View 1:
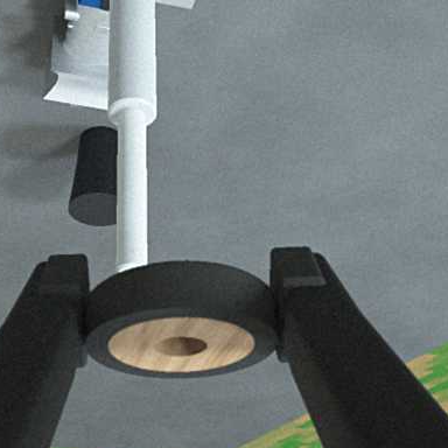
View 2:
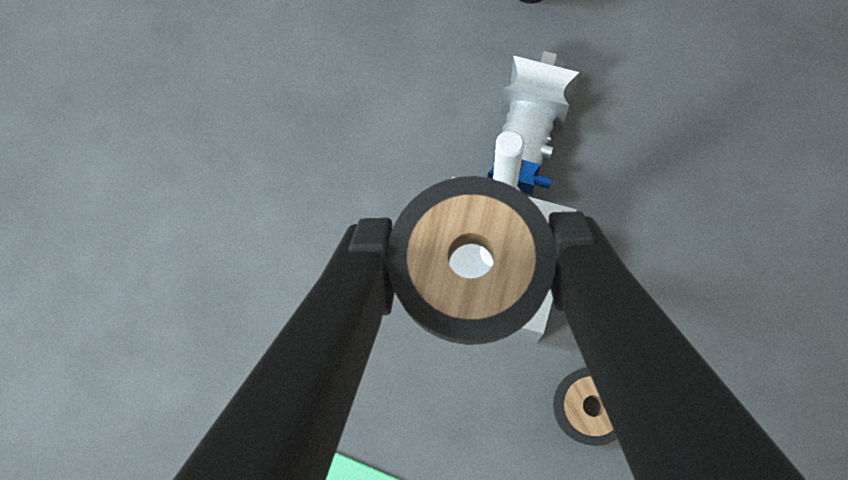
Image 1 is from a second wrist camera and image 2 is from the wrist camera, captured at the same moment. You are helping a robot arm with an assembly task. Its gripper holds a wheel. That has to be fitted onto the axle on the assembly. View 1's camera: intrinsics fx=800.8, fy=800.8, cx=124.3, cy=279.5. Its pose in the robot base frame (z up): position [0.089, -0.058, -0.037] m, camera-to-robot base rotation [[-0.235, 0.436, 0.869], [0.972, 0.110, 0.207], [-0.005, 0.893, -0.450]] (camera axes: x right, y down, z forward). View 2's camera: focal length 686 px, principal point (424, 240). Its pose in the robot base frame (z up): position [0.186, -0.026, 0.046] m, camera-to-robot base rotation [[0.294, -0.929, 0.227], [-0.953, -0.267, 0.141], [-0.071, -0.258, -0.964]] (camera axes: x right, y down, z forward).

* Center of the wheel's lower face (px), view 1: (179, 301)
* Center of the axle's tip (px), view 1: (131, 272)
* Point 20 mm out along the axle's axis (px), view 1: (131, 348)
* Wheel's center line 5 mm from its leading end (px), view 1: (180, 326)
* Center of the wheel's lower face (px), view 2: (471, 265)
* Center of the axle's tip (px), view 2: (510, 142)
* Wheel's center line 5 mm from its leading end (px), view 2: (470, 260)
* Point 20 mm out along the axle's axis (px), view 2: (514, 110)
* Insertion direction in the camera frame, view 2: [0.07, 0.26, 0.96]
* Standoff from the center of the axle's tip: 0.0270 m
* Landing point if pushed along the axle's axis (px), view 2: (471, 288)
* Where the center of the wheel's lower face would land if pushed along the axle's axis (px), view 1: (176, 180)

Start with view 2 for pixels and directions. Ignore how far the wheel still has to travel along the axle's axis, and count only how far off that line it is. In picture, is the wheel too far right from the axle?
No

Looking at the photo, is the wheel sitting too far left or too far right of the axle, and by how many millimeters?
Too far left, 7.0 mm

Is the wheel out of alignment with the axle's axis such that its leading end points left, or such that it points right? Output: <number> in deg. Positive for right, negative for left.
0.2

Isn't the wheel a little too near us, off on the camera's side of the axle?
Yes

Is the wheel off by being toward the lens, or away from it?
Toward the lens, 41.1 mm.
